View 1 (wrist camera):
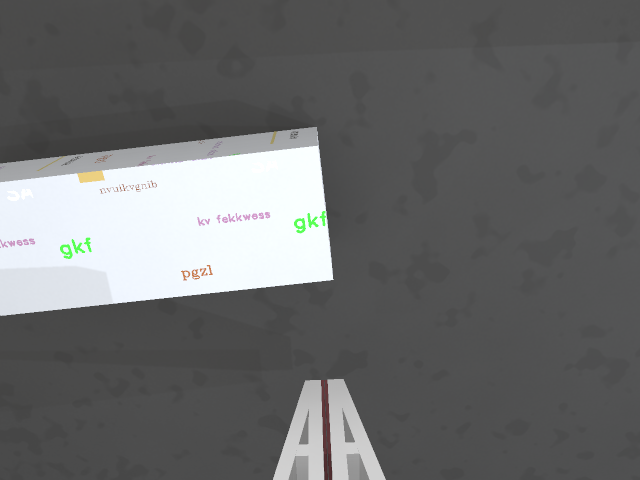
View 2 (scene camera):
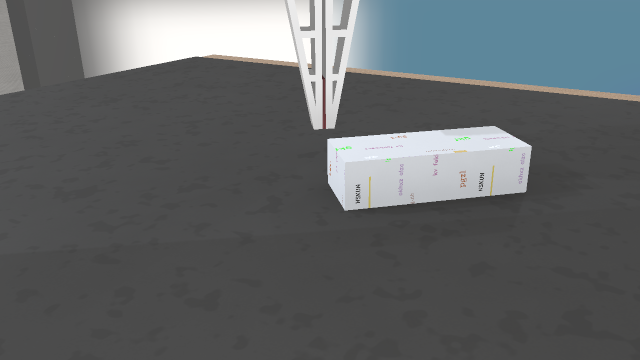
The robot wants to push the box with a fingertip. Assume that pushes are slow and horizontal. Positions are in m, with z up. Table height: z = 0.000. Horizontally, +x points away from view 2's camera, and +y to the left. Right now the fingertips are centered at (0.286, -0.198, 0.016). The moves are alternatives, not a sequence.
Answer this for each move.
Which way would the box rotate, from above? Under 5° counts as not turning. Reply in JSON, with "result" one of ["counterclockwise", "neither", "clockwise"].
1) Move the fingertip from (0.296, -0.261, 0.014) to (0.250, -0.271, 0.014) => {"result": "clockwise"}
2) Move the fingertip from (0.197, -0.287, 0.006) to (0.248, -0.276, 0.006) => {"result": "counterclockwise"}
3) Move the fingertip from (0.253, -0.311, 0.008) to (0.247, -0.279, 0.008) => {"result": "neither"}
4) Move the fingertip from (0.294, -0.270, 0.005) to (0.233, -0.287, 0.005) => {"result": "clockwise"}
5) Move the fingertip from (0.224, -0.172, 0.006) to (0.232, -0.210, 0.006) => {"result": "neither"}
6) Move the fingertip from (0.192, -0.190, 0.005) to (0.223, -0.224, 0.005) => {"result": "clockwise"}
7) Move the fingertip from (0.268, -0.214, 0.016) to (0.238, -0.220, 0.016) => {"result": "counterclockwise"}
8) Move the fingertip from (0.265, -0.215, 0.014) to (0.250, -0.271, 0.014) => {"result": "clockwise"}
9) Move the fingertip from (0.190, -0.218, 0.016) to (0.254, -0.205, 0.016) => {"result": "clockwise"}
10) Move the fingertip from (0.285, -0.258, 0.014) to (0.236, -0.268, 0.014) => {"result": "clockwise"}
